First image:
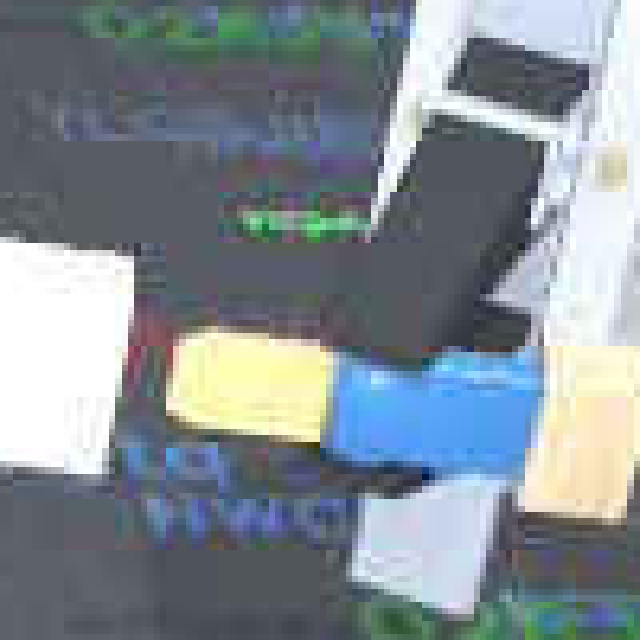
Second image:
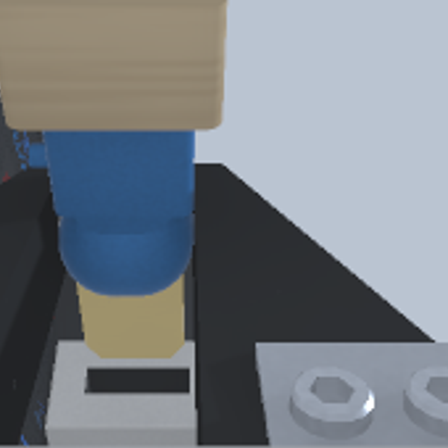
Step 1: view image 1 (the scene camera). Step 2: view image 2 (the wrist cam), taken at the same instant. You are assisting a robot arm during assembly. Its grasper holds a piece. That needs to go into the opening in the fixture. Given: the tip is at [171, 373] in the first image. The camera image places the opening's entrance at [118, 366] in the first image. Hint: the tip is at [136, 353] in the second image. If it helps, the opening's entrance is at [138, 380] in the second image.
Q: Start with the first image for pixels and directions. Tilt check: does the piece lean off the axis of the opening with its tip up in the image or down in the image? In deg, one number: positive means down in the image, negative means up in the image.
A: 0

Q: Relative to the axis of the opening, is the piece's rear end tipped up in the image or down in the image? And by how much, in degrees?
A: 0°

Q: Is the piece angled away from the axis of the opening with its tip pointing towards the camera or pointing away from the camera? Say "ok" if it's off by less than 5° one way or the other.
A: ok
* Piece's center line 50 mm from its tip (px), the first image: [512, 418]
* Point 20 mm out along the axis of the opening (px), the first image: [253, 384]
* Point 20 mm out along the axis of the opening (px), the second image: [132, 306]
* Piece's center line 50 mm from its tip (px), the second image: [118, 107]
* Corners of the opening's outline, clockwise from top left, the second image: [87, 368], [190, 368], [190, 393], [84, 393]
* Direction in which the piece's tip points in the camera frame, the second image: [0.00, 0.77, 0.64]
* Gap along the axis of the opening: 7.9 mm
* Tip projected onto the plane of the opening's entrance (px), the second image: [138, 380]
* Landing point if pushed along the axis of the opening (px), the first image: [118, 366]
